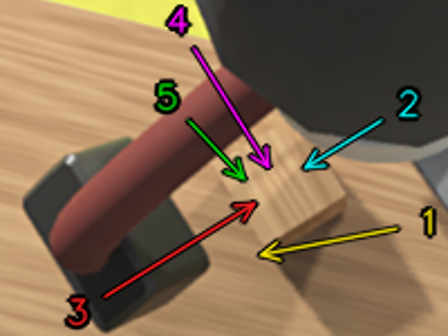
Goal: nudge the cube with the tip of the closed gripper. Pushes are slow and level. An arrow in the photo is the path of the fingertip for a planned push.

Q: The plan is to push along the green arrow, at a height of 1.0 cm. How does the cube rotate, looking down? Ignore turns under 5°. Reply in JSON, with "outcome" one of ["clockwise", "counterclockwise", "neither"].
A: {"outcome": "counterclockwise"}
